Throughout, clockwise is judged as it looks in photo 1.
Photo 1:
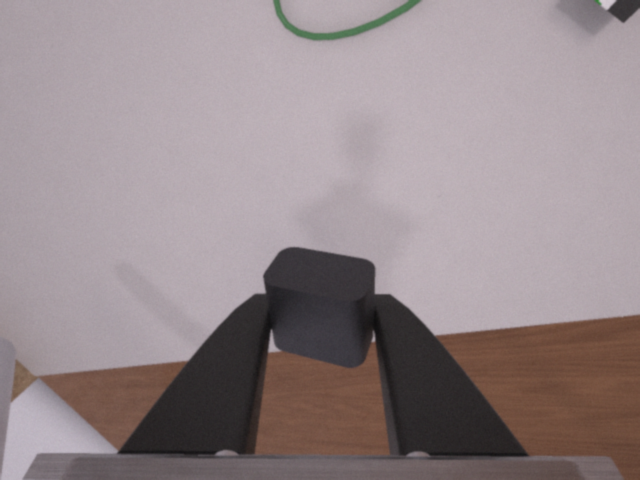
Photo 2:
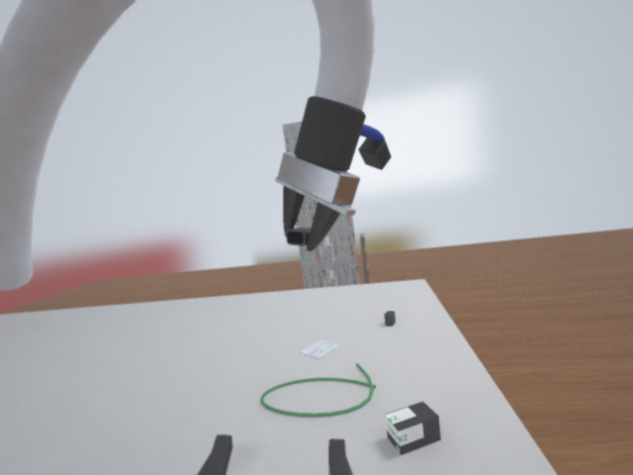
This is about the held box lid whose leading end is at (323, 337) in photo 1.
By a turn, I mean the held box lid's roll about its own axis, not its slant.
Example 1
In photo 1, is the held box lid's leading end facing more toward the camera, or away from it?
Away
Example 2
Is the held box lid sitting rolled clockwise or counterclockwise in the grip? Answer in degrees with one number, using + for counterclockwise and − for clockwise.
-19.6
